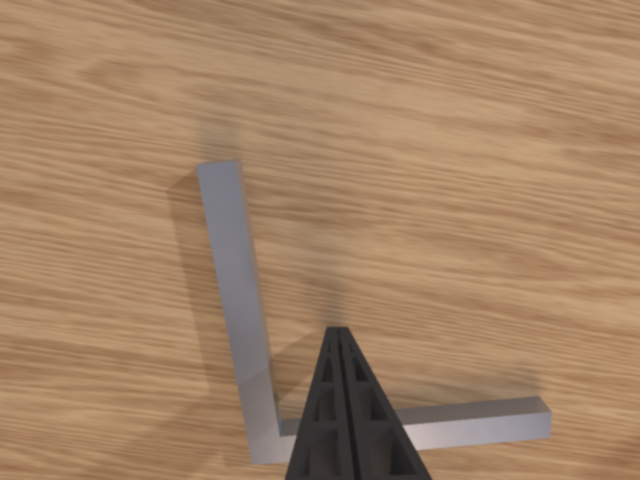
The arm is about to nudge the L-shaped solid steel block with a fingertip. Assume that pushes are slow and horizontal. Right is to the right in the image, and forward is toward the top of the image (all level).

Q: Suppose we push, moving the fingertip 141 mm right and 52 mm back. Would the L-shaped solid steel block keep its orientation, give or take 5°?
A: Yes.
